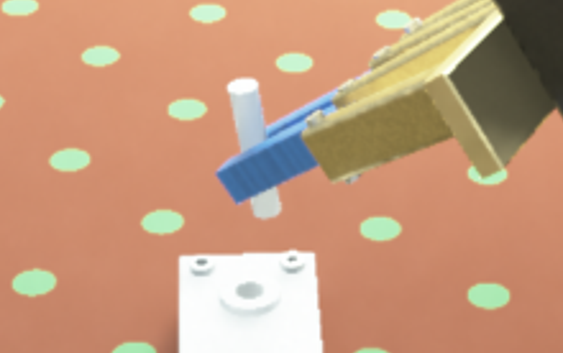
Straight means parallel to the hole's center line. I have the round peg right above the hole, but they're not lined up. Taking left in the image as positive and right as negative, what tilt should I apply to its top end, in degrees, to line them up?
-7°
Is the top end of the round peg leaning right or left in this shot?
Left.
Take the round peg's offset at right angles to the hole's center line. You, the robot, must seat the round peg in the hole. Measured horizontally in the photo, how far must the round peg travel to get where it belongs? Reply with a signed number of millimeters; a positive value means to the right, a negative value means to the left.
-6 mm
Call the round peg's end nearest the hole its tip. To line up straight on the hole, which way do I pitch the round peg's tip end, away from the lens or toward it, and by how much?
Away from the lens, 4°
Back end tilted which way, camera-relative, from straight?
Away from the camera.
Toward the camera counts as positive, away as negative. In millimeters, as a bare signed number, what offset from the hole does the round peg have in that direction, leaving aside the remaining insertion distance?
-11
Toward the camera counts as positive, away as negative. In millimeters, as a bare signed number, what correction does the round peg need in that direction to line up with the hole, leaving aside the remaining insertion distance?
11
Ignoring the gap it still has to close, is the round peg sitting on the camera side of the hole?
No
